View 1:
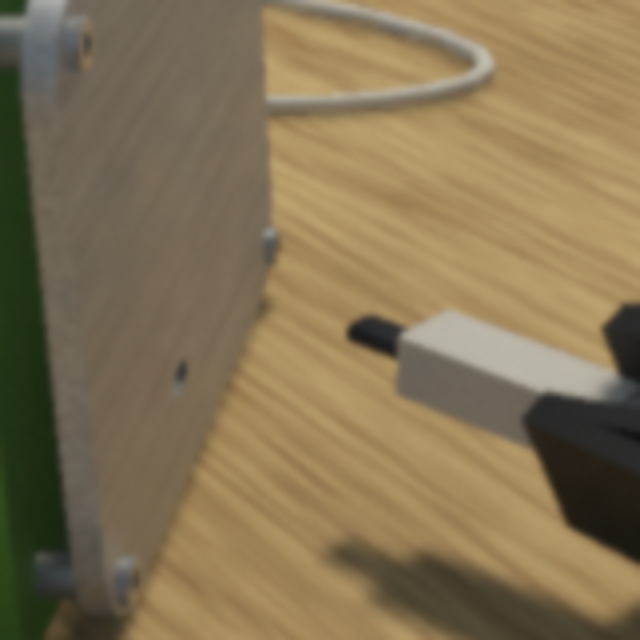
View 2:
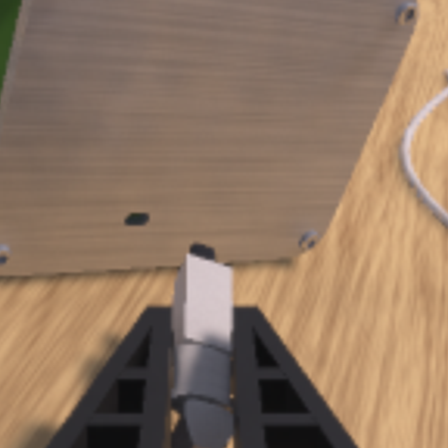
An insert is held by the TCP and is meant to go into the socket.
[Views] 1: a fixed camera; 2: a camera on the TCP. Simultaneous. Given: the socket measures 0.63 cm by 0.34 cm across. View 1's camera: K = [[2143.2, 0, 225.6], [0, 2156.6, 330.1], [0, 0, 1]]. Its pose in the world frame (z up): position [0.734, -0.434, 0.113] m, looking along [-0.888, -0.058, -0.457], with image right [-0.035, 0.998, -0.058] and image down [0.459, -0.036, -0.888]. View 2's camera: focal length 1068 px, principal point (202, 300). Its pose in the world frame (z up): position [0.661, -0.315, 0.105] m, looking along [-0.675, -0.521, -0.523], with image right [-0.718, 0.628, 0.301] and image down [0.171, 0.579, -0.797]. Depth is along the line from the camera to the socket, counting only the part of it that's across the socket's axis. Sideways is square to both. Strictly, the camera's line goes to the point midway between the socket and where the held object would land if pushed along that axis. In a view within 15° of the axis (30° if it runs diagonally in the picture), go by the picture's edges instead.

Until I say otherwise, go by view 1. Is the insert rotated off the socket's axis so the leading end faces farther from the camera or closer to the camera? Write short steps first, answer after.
If it were straight, the insert would be seen about 82° from end-on
It's seen about 56° from end-on
Its rear end leans 82 - 56 = 26° closer to the camera, so its leading end points farther from the camera
=> Farther

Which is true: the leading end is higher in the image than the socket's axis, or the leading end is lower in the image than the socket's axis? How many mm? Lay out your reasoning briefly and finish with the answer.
Leading end at (359, 327), socket at (180, 377)
Gap along the axis ≈ 21.2 mm
Pushed straight in, it lands at (180, 319)
Its miss has a component of 57.8 px up in the image
Scale that way ≈ 8.57 px/mm
Offset = 57.8 / 8.57 = 6.7 mm
=> Higher, 6.7 mm

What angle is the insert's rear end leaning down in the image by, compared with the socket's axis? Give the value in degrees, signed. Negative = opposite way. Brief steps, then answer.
Leading end at (359, 327)
20 mm back along its center line: (501, 383)
If it were straight, that would be at (534, 335)
The difference has a component of 49.6 px down in the image
At about 9.04 px/mm, that's 49.6 / 9.04 = 5.5 mm
Its rear end leans asin(5.5 / 20) = 16° that way, so its leading end points up in the image
=> 16

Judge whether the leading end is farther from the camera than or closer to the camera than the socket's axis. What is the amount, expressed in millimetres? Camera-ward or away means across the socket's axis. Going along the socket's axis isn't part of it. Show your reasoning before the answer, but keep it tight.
View 1: leading end at (359, 327), socket at (180, 377)
View 2: leading end at (202, 249), socket at (137, 219)
Let g be the gap along the axis, d the offset away from view 1's camera, and s the offset downward in view 1
s ≈ -6.7 mm
In view 1 it looks 20.3 mm out along the axis: 0.97 g + 0.23 d = 20.3
In view 2 it looks 13.1 mm out along the axis: 0.71 g + 0.68 d + 0.17 s = 13.1
Solving: g = 21.2 mm, d = -1.2 mm
=> Closer, 1.2 mm

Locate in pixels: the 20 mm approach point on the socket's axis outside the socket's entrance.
(348, 385)

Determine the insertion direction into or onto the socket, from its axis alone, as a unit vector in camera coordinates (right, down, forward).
[-0.98, -0.04, 0.21]

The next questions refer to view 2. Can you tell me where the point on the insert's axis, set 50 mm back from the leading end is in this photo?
(202, 415)

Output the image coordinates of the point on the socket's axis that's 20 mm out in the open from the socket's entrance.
(181, 273)

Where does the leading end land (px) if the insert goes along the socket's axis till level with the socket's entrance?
(153, 193)
